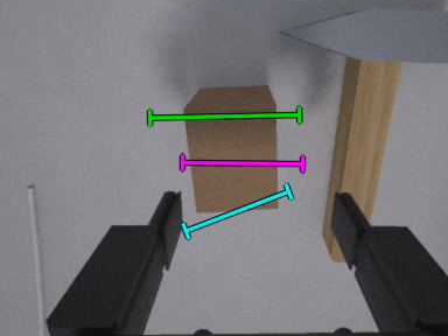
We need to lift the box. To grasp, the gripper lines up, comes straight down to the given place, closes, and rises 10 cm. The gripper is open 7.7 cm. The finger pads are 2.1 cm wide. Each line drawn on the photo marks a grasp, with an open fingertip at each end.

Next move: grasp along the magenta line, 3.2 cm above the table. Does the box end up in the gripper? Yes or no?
Yes
